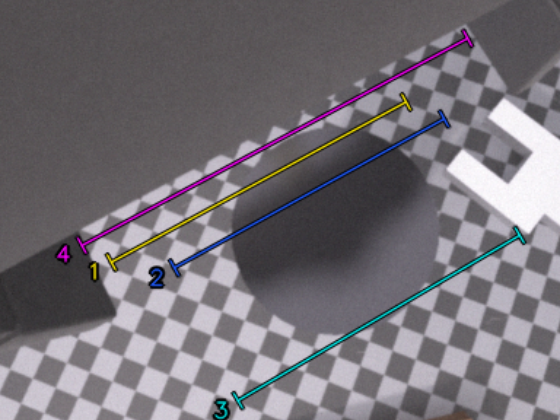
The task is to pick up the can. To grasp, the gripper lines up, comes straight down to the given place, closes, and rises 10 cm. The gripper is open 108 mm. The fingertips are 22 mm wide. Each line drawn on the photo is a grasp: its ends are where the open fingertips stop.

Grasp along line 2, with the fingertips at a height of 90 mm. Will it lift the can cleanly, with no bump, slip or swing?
Yes.
